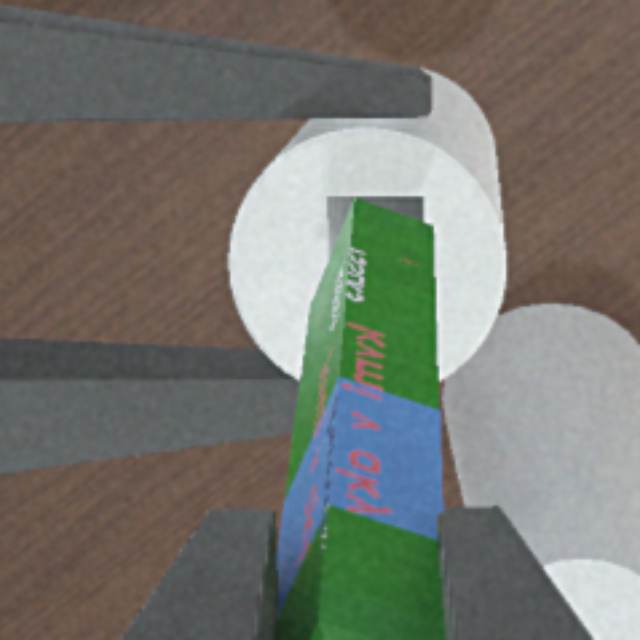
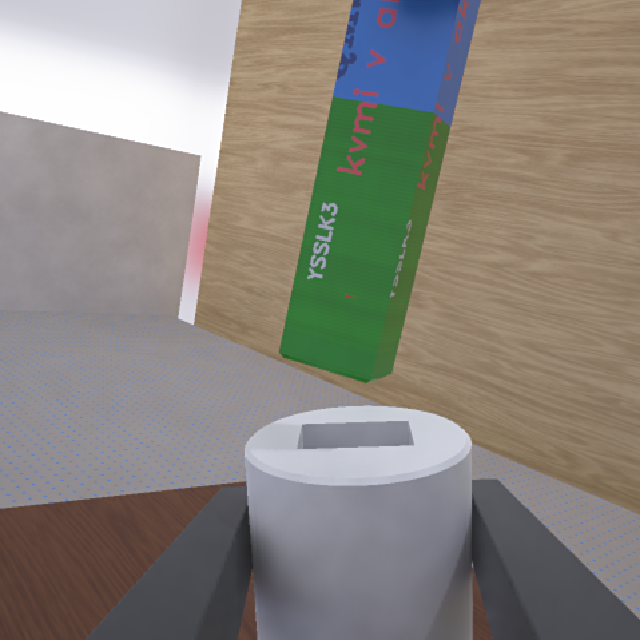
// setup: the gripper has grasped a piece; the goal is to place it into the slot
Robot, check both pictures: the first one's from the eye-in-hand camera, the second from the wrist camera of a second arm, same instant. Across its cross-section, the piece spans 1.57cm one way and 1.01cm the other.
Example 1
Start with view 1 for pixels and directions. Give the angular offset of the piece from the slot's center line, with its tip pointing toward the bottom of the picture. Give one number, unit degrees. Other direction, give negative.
-15
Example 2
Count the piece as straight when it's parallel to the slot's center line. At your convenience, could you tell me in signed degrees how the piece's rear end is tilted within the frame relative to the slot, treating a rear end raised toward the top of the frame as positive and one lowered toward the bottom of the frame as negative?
-15°
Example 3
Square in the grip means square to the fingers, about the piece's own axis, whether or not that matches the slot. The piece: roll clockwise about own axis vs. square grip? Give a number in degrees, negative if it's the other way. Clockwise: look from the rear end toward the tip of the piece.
+21
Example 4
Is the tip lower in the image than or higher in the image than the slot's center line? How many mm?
3 mm higher
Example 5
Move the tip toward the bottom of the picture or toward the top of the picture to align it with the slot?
down
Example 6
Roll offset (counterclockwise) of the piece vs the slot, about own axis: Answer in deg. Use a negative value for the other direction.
-22
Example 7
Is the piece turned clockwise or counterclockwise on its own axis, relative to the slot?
clockwise
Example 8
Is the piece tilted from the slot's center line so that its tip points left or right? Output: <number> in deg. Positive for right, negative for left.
-2
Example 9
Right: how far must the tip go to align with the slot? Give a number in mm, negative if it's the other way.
0
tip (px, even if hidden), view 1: [371, 263]
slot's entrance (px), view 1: [376, 265]
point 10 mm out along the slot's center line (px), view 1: [370, 283]
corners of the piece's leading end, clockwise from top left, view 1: [358, 201], [426, 225], [383, 322], [317, 300]
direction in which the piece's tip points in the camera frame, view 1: [0.05, -0.45, 0.89]
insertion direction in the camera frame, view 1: [0.10, -0.21, 0.97]
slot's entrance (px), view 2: [355, 434]
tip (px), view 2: [335, 367]
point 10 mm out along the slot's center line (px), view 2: [353, 374]
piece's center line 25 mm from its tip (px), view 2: [370, 211]
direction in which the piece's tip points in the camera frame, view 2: [-0.22, 0.96, 0.16]
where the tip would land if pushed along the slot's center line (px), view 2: [338, 434]
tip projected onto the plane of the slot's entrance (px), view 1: [377, 243]
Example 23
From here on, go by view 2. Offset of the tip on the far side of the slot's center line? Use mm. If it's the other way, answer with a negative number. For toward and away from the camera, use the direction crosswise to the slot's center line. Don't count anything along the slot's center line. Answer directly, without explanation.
0
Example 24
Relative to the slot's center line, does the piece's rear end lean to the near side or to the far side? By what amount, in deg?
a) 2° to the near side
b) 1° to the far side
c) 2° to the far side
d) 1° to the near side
c
